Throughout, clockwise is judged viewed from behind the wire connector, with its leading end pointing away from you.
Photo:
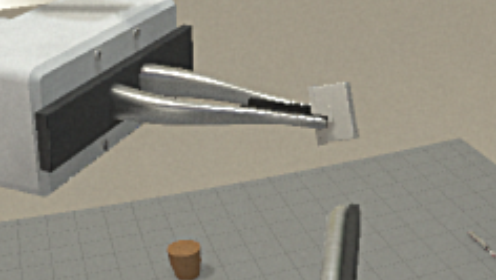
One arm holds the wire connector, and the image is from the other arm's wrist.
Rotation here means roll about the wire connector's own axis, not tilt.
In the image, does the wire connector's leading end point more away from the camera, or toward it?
toward

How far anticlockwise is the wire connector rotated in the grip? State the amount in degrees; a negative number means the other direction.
17

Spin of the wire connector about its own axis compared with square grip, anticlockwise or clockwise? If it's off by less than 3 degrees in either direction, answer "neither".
anticlockwise
